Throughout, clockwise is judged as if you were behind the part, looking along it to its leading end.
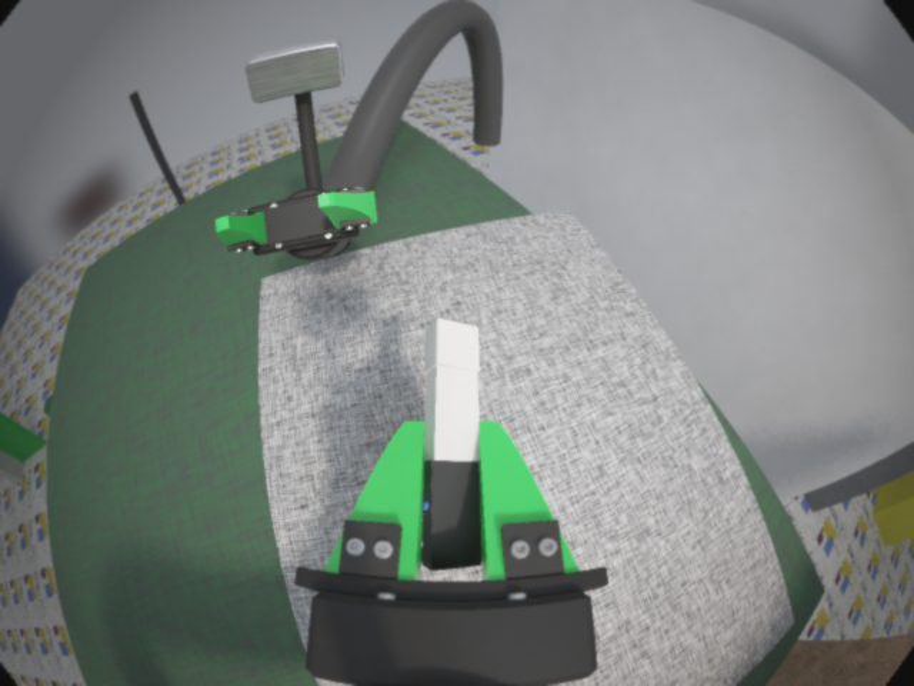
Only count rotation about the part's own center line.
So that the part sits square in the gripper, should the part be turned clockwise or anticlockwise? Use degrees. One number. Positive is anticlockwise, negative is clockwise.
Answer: +26

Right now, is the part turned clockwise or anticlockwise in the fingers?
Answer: Clockwise
